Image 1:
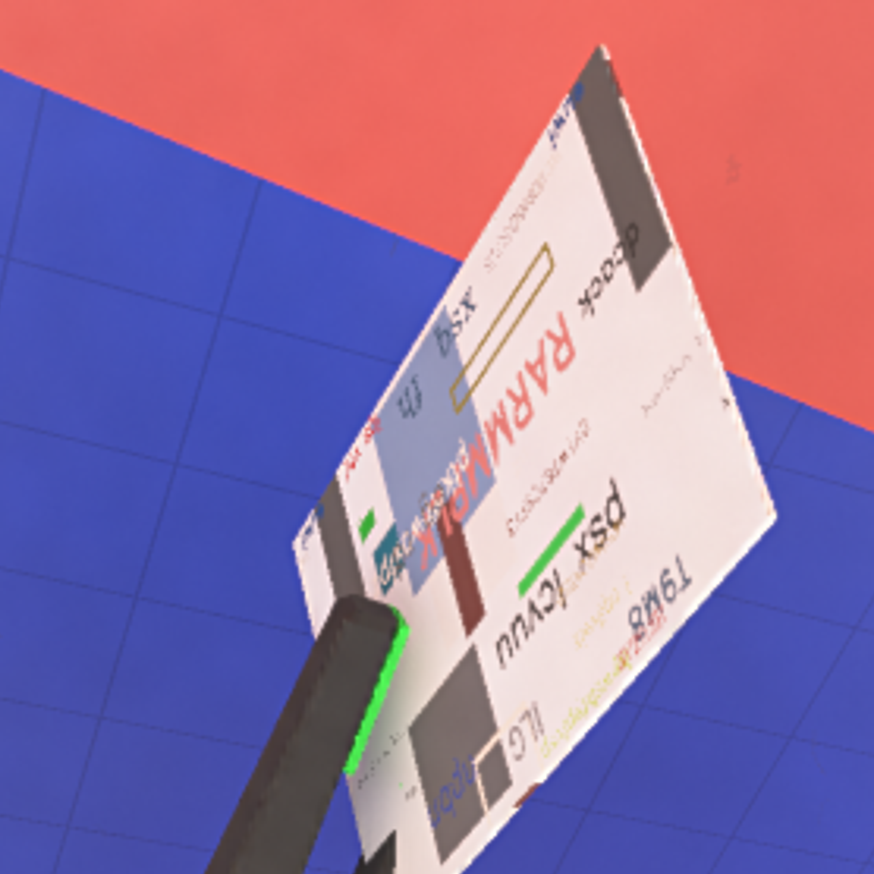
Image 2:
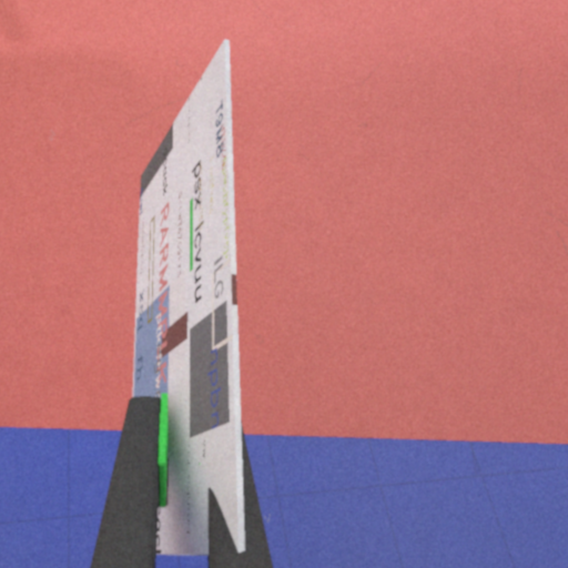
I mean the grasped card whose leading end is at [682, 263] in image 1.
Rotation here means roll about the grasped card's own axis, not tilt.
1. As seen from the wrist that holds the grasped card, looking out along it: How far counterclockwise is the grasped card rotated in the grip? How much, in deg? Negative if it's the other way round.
-20

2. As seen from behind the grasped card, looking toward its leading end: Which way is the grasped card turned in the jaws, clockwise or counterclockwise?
clockwise

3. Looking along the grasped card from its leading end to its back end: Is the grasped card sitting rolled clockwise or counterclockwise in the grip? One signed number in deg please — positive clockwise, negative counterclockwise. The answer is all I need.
-20
